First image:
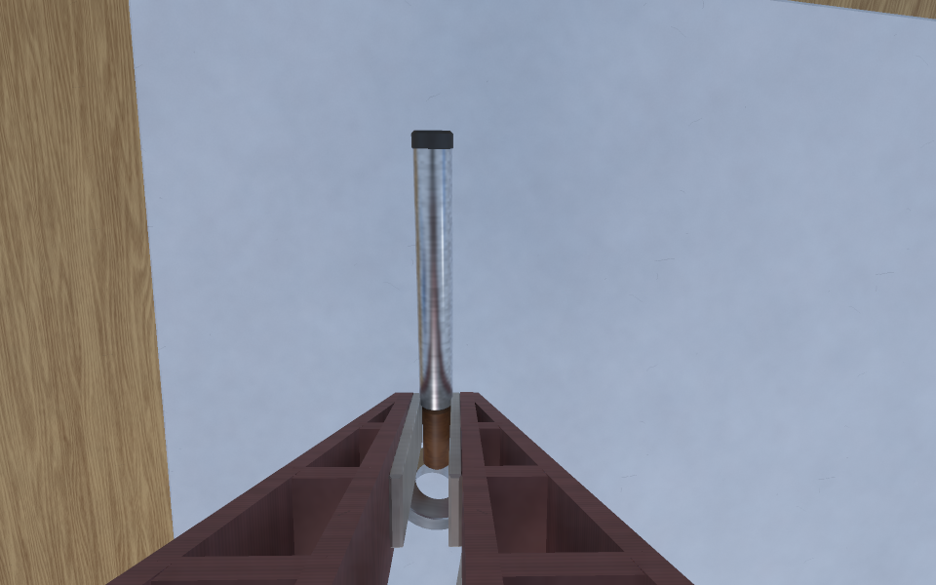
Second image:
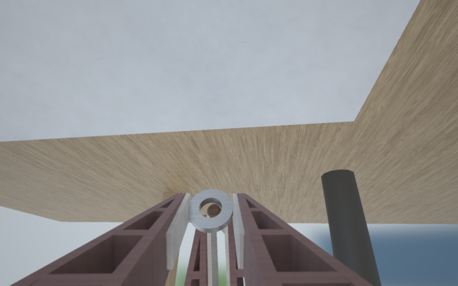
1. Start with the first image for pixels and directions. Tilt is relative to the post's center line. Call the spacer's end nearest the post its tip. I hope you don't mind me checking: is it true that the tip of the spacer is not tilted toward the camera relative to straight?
No
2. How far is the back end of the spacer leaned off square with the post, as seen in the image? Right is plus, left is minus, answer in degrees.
-11°
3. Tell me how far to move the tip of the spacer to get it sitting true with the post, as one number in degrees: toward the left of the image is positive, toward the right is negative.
11°
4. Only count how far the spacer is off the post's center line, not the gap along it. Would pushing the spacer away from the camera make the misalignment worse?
No
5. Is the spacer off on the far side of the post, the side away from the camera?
No
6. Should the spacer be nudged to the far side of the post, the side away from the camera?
Yes
